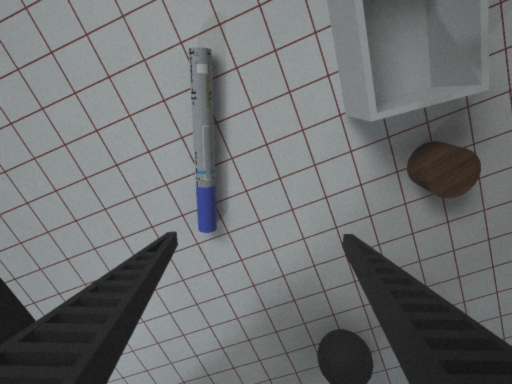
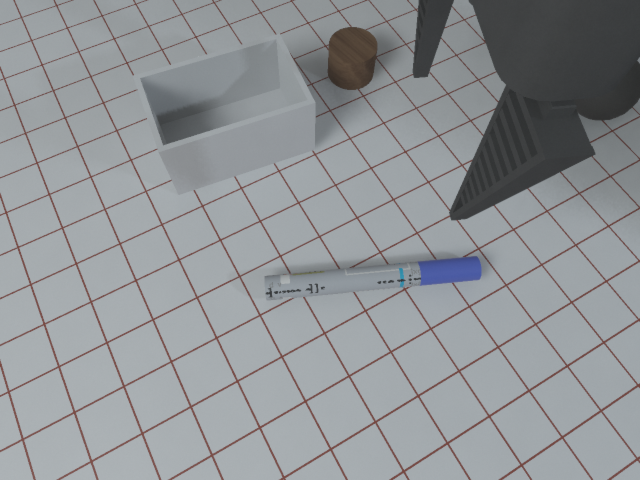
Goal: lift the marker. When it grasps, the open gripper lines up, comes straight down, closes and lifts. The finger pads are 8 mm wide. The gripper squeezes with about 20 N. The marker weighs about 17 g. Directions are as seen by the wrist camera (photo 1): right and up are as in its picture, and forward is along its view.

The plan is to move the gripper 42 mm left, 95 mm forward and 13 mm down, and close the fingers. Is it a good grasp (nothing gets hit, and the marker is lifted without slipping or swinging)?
No.
